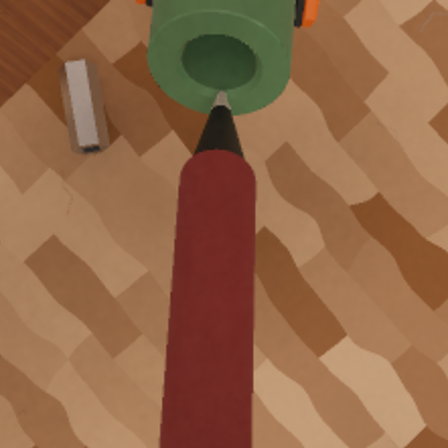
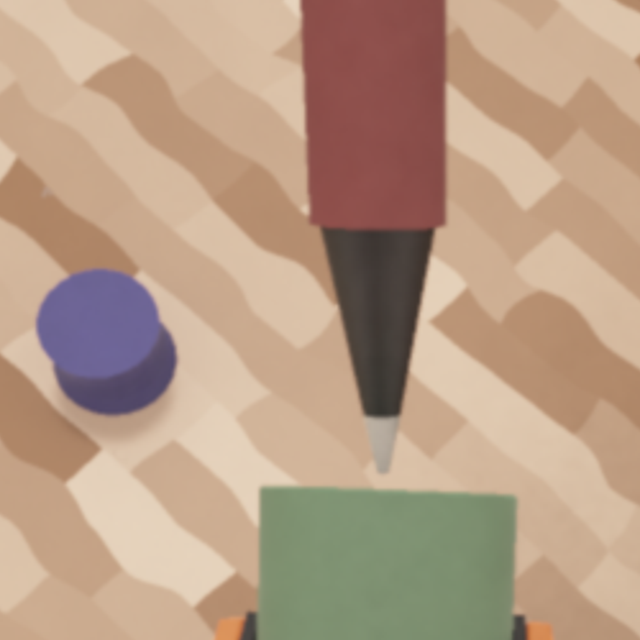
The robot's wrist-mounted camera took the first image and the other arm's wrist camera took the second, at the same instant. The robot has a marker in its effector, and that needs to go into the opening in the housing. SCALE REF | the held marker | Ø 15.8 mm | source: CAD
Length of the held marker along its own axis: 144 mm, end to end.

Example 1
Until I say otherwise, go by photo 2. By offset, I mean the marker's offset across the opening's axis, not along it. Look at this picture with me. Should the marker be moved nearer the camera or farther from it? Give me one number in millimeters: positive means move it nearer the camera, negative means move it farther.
+5.4 mm
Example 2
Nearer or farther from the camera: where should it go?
nearer
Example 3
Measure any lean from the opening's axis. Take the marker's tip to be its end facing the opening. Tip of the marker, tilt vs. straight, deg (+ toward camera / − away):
-16°
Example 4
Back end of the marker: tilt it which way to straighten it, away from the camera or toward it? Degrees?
Away from the camera, 16°
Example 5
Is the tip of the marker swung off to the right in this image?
Yes.
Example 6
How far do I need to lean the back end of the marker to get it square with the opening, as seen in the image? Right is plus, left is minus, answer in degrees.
2°
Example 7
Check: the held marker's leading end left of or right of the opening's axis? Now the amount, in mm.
0.9 mm left
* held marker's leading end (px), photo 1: (221, 93)
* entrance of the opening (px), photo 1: (218, 67)
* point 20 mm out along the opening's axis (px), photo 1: (211, 146)
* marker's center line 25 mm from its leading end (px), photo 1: (218, 168)
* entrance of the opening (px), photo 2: (389, 489)
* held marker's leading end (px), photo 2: (383, 472)
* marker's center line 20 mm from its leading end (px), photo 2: (379, 307)
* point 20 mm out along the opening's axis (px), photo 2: (394, 320)
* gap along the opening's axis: 2.1 mm
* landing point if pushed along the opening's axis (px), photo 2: (382, 489)
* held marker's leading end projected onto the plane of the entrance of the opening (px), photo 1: (222, 85)
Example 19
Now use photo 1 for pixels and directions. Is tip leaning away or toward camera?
away
